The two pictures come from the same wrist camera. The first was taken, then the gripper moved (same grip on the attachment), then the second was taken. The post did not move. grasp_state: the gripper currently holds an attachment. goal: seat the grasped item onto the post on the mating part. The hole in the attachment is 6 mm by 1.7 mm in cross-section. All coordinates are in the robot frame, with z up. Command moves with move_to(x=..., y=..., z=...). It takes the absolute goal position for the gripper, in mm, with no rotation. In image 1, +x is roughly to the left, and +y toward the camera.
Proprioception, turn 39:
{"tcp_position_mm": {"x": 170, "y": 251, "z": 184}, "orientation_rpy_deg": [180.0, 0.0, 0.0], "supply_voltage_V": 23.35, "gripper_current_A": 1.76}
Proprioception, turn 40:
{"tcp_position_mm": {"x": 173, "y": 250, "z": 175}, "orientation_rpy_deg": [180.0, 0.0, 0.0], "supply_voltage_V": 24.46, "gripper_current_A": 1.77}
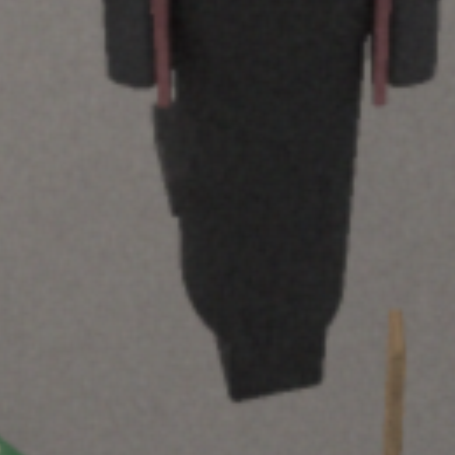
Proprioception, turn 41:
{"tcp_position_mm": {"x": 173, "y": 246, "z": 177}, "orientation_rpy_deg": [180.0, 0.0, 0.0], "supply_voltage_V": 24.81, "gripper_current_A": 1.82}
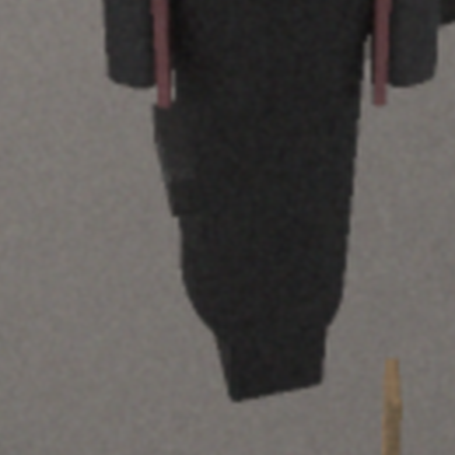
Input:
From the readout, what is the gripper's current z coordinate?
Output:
177
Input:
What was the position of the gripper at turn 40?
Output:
{"x": 173, "y": 250, "z": 175}
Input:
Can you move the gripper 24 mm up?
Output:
move_to(x=173, y=246, z=201)
